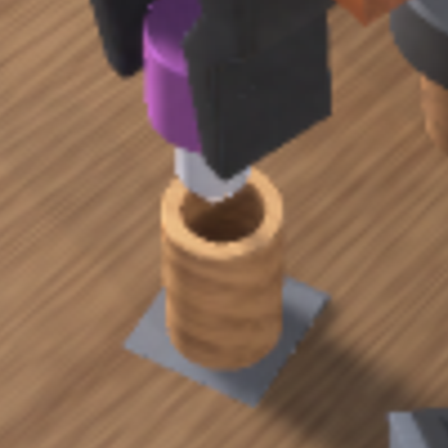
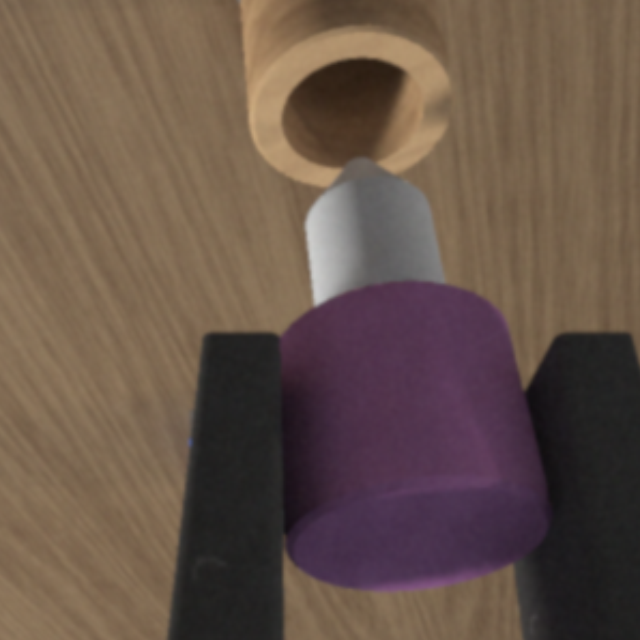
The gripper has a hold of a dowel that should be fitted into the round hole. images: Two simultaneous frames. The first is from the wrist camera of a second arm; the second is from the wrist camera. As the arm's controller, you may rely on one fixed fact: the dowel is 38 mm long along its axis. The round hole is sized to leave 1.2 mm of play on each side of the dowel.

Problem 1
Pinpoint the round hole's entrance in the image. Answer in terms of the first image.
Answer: [223, 209]
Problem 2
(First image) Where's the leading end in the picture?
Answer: [214, 195]
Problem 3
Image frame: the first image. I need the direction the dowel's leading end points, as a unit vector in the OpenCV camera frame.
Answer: [0.04, 0.58, 0.82]
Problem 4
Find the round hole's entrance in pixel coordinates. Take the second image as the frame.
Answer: [352, 116]
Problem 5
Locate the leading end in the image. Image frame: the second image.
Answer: [359, 168]
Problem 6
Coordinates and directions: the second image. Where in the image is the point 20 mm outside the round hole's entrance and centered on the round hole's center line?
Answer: [377, 282]
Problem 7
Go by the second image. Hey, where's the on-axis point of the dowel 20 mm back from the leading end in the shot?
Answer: [386, 342]
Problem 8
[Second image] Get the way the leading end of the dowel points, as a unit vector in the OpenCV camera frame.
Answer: [-0.06, -0.85, 0.53]
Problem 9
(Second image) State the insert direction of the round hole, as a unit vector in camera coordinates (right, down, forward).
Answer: [-0.05, -0.85, 0.52]
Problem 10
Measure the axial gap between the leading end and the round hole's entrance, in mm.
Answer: 4.9
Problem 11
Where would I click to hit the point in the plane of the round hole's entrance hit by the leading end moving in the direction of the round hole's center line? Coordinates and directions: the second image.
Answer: [353, 131]
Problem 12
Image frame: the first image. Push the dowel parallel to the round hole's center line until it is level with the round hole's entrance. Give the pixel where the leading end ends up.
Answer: [214, 215]
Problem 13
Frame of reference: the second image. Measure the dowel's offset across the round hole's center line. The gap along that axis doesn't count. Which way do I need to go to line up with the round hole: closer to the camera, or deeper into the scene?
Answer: Closer to the camera.
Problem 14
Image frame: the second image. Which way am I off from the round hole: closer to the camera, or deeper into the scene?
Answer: Deeper into the scene.
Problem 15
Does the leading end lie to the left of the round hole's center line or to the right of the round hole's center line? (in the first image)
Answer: Left
